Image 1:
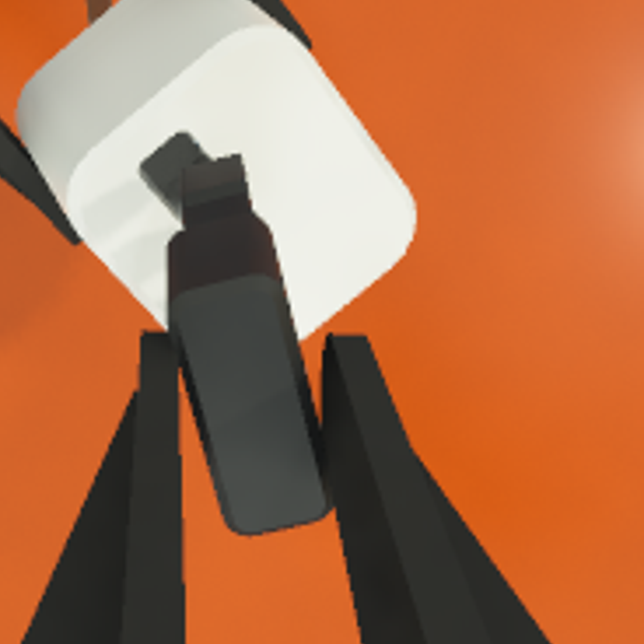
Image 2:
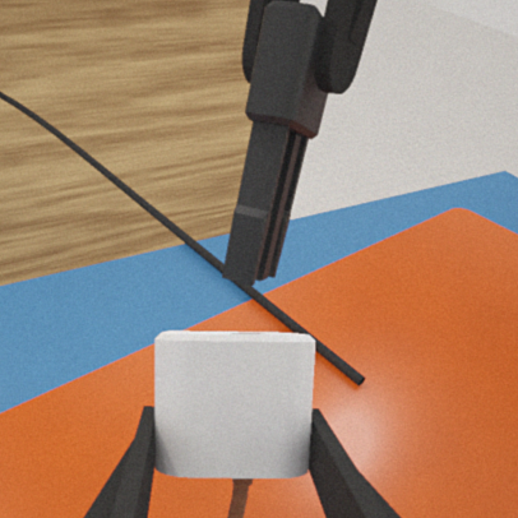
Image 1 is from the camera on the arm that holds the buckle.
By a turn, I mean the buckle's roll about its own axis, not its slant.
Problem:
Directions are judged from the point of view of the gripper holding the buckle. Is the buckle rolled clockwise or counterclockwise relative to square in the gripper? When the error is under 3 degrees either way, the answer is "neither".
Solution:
Counterclockwise
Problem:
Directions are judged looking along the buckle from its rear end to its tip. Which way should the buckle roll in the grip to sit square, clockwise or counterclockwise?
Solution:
Clockwise
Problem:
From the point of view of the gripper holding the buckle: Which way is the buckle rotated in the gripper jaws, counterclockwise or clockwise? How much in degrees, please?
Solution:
Counterclockwise, 16.0 degrees
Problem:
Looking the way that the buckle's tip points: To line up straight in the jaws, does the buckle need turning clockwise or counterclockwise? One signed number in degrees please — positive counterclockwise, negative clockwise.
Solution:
-16.0
